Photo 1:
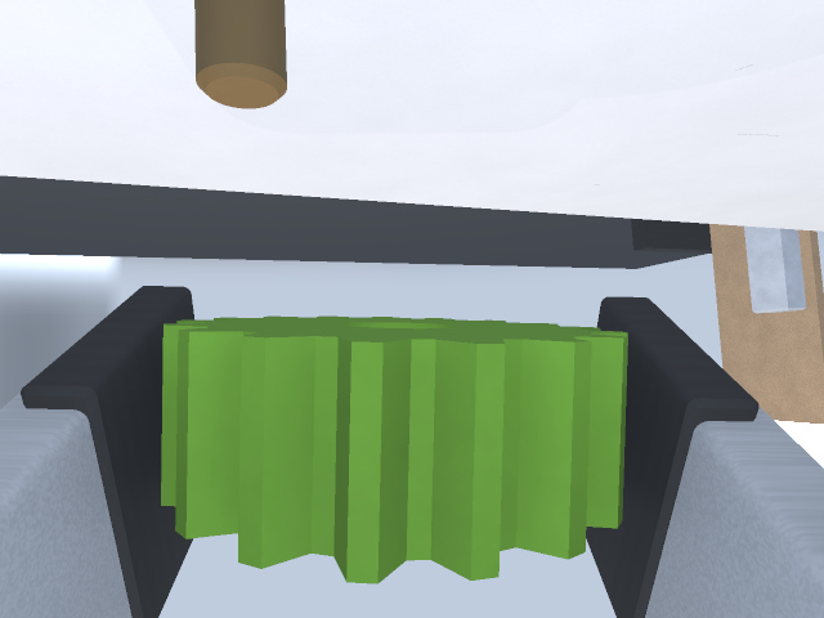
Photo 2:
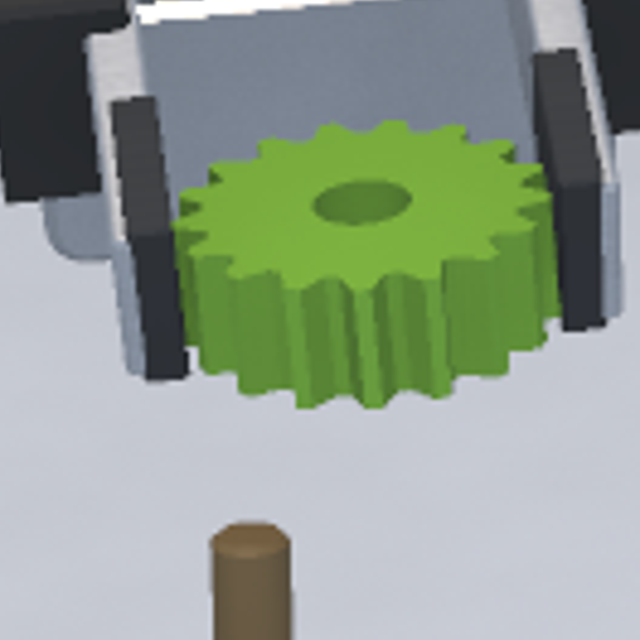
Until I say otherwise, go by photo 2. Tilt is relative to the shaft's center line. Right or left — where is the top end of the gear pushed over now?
It is pushed over to the left.
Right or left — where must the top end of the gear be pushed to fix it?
It must be pushed to the right.
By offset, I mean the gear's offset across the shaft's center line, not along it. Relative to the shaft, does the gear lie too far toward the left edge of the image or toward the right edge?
It lies too far toward the right edge.
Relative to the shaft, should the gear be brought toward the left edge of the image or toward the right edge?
It should be brought toward the left edge.
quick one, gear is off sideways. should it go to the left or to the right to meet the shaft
to the left
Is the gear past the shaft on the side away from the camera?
Yes
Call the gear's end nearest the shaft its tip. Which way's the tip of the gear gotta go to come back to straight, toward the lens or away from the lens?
Toward
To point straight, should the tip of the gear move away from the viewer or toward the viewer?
toward
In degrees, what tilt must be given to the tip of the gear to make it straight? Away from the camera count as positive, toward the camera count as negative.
-7°
